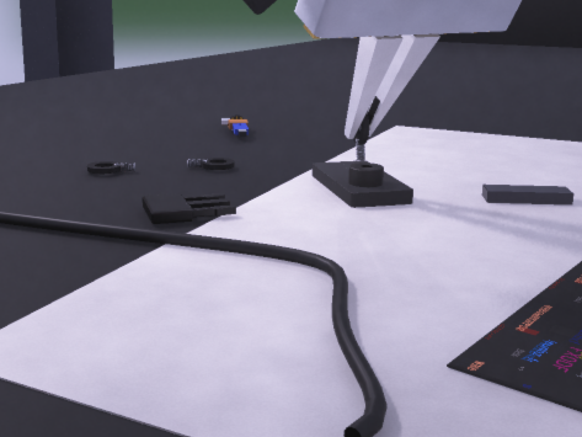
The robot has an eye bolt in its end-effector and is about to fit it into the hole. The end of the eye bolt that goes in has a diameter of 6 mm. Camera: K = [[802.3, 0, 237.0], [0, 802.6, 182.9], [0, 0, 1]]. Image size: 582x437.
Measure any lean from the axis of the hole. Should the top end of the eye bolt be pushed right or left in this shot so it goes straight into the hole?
Right.
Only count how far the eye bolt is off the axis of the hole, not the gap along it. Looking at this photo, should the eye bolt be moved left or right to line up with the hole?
It should be moved right.
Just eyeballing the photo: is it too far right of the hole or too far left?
It's too far left.
